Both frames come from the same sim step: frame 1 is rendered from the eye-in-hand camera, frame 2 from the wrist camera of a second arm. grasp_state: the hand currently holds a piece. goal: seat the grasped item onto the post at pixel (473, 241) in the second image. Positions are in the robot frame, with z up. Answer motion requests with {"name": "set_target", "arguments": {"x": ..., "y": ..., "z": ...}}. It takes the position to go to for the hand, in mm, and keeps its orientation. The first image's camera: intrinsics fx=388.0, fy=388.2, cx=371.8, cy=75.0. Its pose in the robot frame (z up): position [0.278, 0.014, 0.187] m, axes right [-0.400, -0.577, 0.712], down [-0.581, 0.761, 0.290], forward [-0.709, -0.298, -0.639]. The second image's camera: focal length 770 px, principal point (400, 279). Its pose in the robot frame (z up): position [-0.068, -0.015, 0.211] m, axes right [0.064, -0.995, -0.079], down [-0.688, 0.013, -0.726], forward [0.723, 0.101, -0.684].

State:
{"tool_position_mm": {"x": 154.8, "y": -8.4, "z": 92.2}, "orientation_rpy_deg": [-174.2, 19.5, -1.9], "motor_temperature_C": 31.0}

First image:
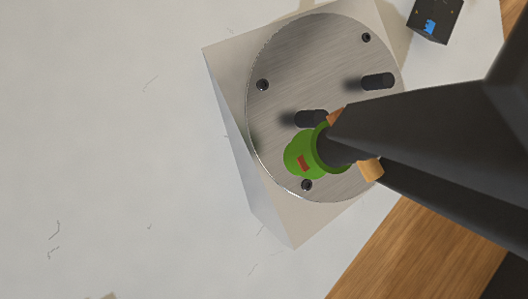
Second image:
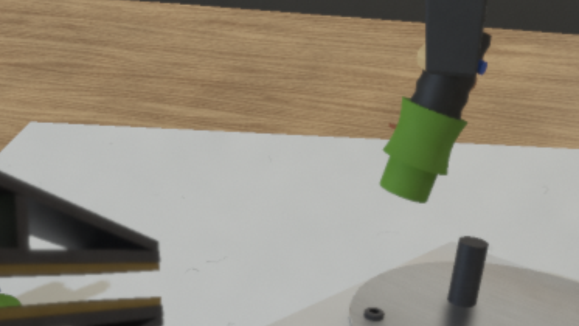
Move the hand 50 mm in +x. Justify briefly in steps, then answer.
Now at {"x": 154.8, "y": -8.4, "z": 92.2}
Move by {"x": 50.0, "y": 0.0, "z": 0.0}
x: 154.8 + 50.0 = 204.8
y: -8.4 + 0.0 = -8.4
z: 92.2 + 0.0 = 92.2
Final answer: {"name": "set_target", "arguments": {"x": 204.8, "y": -8.4, "z": 92.2}}
